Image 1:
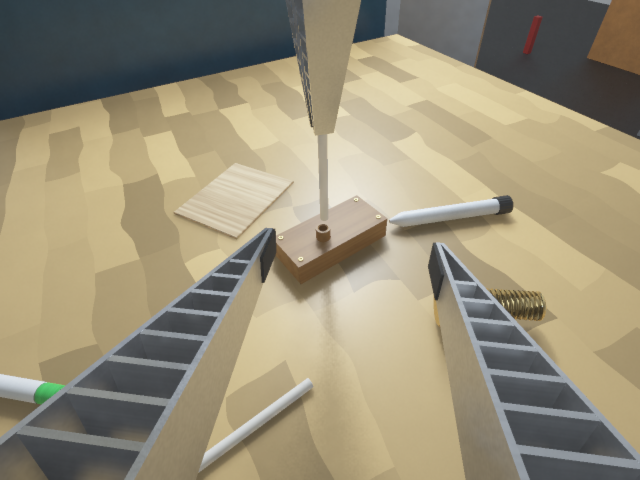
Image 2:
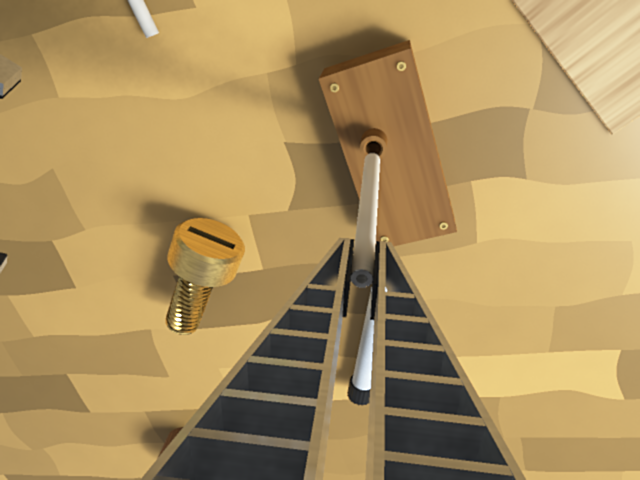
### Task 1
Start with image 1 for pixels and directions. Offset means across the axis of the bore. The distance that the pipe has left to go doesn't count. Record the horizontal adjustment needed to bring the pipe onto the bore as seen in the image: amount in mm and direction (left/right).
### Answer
1 mm left
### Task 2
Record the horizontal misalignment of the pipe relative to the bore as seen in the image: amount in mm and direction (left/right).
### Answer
1 mm right
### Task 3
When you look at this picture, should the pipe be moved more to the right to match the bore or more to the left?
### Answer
left
